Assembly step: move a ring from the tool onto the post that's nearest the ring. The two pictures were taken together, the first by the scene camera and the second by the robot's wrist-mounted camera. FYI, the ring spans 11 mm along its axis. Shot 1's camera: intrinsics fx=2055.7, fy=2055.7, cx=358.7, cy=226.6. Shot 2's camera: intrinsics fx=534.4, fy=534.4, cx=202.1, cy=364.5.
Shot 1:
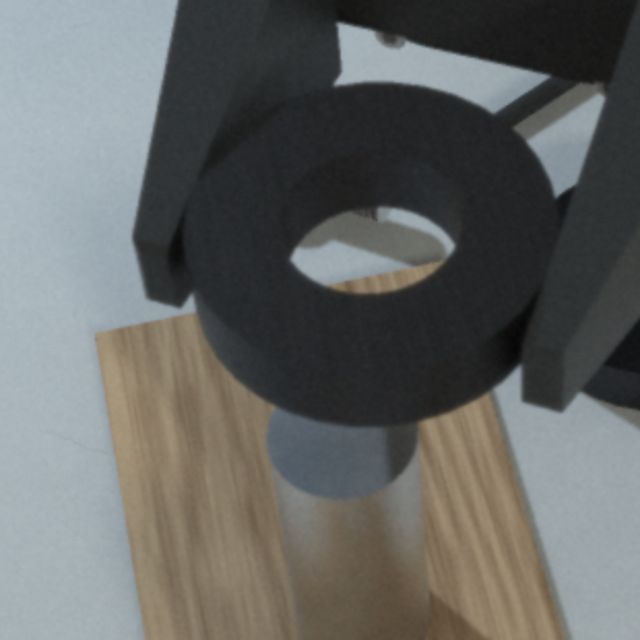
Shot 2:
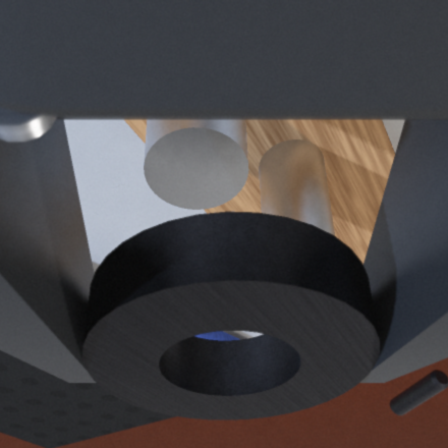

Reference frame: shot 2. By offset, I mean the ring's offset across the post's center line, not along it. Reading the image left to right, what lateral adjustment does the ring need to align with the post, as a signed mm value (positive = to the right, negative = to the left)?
-5.7 mm
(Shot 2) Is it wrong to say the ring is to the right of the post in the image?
No
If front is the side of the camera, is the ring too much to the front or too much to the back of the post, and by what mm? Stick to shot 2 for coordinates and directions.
Too much to the front, 3.0 mm.
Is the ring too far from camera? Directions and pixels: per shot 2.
No
